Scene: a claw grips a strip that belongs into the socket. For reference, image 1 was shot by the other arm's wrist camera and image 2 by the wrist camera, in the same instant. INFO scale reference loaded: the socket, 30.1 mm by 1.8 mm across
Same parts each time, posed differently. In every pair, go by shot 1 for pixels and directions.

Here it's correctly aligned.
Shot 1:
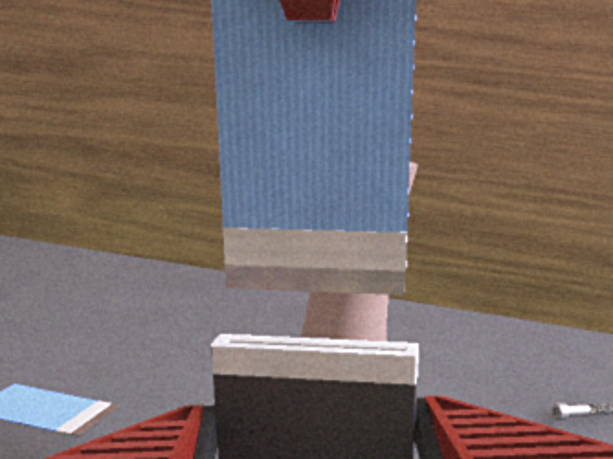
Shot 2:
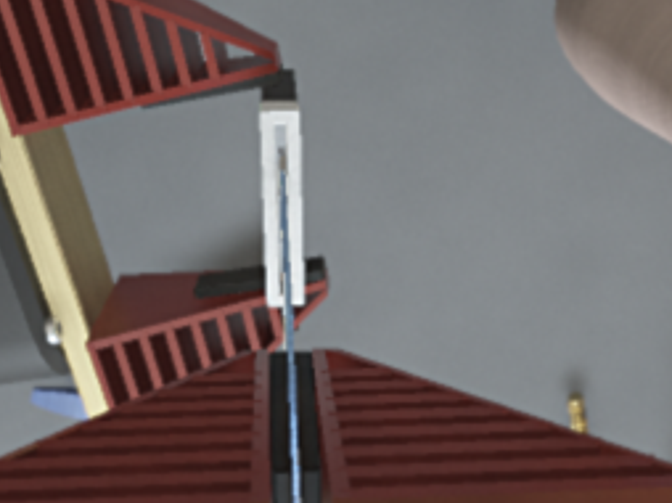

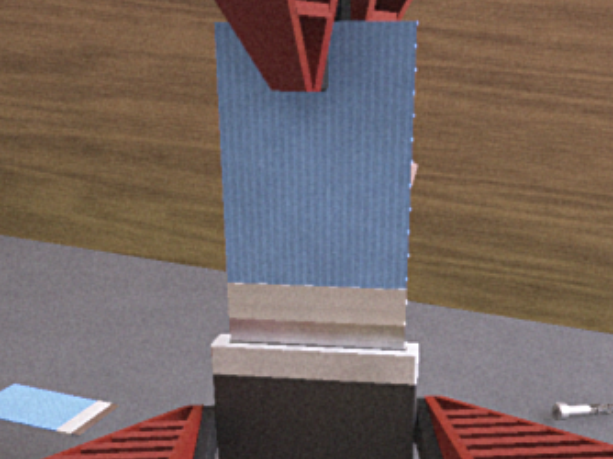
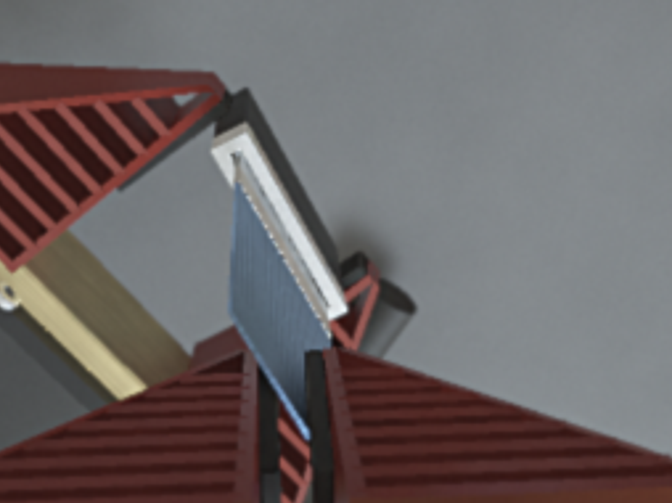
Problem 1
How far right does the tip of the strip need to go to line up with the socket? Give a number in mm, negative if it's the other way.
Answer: -0.2

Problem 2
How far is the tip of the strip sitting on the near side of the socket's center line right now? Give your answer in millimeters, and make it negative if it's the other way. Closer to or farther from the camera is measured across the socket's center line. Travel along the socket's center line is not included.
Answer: 0.0

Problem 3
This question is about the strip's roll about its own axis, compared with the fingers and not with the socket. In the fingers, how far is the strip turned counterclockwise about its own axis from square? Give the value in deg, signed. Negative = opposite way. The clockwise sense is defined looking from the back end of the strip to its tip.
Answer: 26
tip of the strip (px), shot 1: (316, 343)

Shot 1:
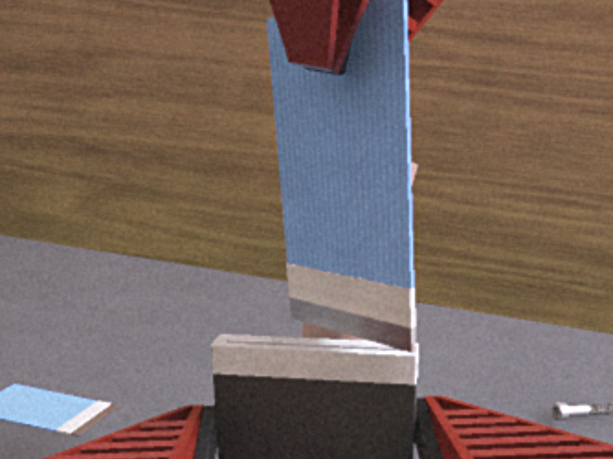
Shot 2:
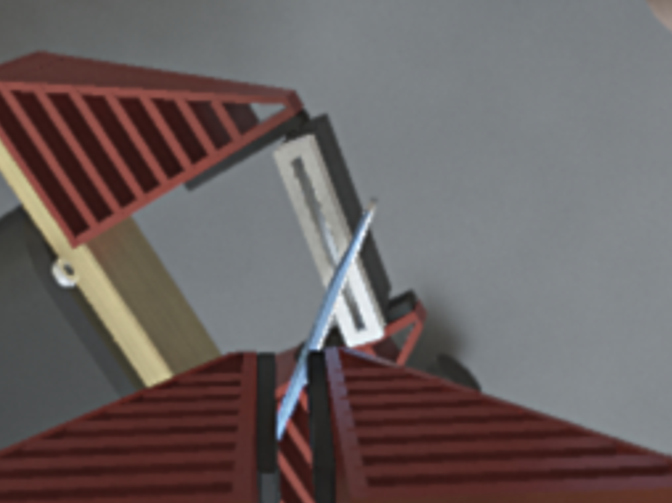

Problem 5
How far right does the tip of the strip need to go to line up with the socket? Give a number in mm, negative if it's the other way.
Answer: -5.6

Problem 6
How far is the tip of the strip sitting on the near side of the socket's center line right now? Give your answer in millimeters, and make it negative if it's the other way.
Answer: 0.4

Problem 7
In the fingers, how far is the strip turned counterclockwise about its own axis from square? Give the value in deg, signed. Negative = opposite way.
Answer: -21
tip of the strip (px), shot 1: (348, 333)

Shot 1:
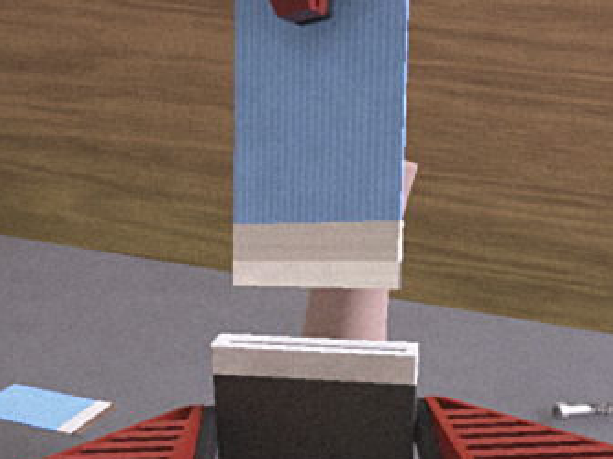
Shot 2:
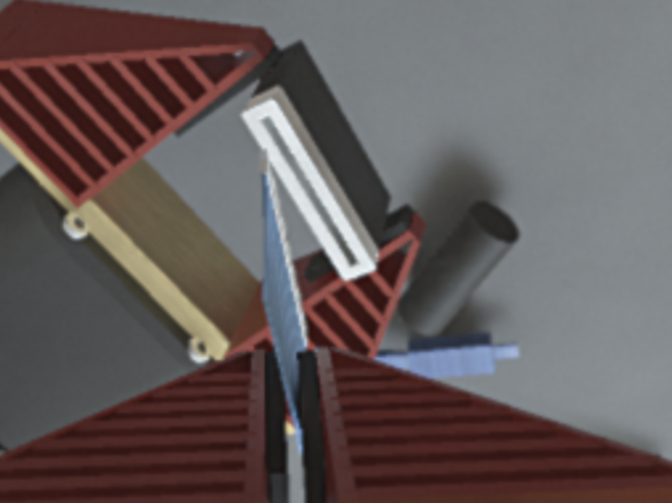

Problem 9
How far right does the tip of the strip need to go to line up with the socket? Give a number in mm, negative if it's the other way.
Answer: 0.3

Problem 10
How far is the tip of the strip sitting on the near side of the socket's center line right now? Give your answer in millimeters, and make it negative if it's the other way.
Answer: 2.9

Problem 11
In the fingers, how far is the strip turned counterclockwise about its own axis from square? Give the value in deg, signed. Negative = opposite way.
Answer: 10
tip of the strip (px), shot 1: (312, 287)

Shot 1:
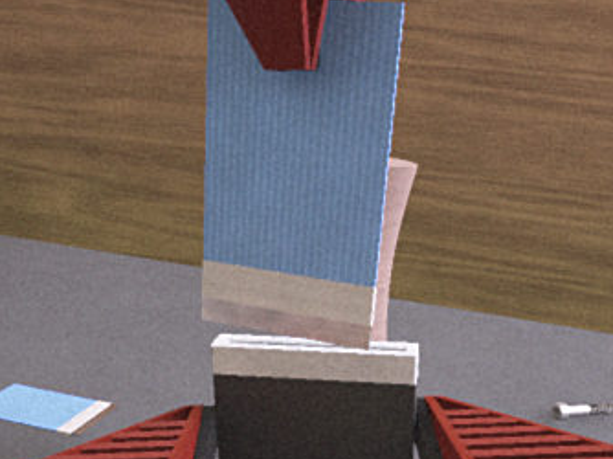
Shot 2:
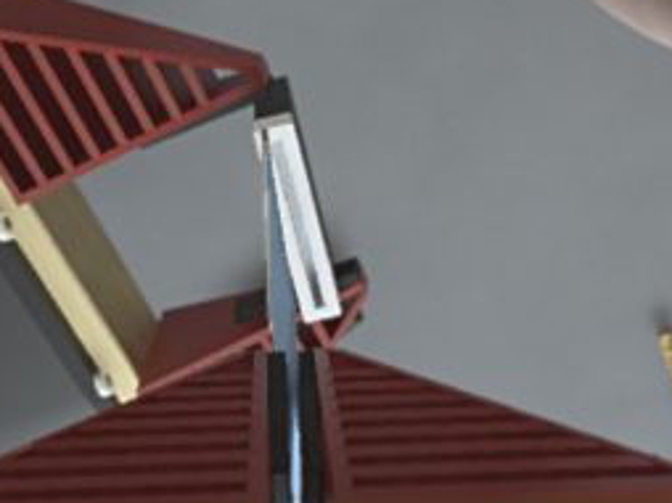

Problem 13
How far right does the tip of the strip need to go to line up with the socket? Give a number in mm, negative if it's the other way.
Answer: 5.2

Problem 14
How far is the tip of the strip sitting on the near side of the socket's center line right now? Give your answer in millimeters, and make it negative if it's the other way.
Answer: 3.3

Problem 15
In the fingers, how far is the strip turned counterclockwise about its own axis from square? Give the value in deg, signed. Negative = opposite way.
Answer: 0
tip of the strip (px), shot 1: (283, 333)
